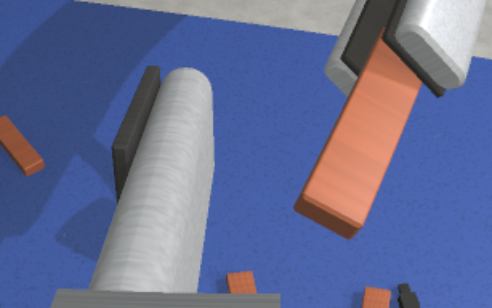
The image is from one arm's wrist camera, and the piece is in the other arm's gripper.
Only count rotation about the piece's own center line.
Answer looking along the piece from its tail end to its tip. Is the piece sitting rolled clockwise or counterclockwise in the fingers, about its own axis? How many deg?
Clockwise, 25°

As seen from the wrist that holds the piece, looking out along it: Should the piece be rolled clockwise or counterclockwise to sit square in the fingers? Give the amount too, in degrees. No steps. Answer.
Counterclockwise, 25°

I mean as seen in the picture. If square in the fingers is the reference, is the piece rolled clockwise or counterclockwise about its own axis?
Counterclockwise

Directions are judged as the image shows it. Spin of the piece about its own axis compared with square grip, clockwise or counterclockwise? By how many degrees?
Counterclockwise, 25°
